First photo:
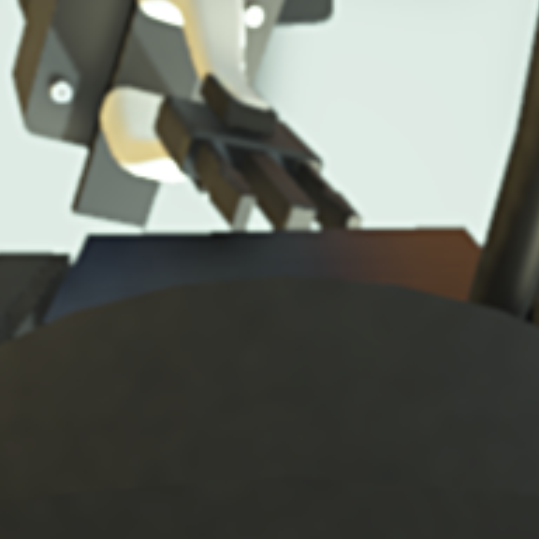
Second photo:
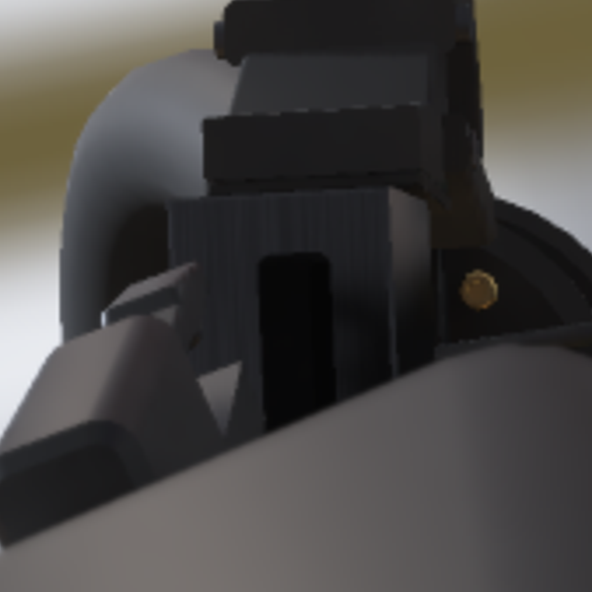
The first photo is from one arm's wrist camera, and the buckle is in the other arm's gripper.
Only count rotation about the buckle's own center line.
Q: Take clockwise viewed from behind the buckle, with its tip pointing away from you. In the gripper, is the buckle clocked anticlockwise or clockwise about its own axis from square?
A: Clockwise

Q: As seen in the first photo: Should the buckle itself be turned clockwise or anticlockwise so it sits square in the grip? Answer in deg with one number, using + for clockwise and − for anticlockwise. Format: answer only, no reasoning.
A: +3
